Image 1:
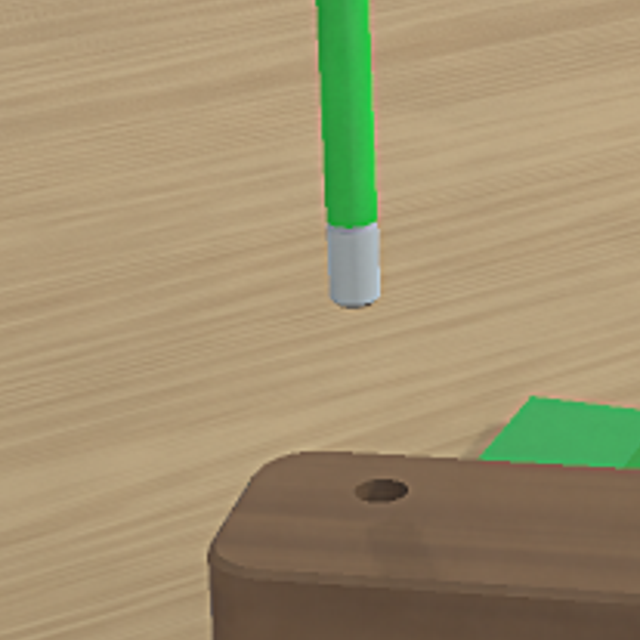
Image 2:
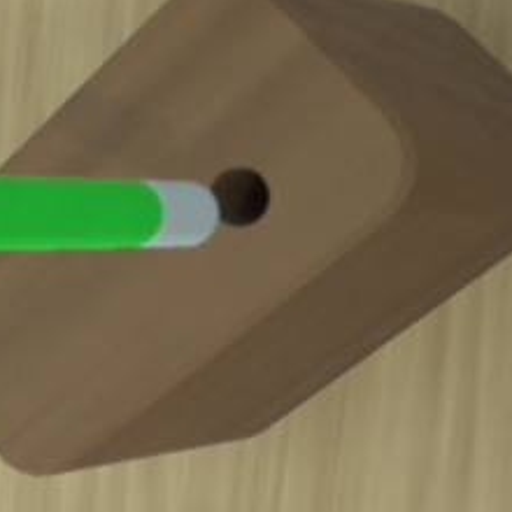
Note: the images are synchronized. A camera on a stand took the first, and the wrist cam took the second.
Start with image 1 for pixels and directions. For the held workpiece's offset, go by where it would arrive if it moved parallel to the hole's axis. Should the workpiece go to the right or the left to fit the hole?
It should go to the right.
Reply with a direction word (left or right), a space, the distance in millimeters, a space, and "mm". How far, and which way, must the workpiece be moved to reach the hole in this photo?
right 2.6 mm
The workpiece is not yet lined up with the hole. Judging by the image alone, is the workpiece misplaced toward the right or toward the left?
Toward the left
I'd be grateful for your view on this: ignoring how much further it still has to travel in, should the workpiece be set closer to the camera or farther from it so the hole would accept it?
closer
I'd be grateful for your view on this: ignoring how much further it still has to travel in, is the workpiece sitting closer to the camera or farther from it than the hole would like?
farther
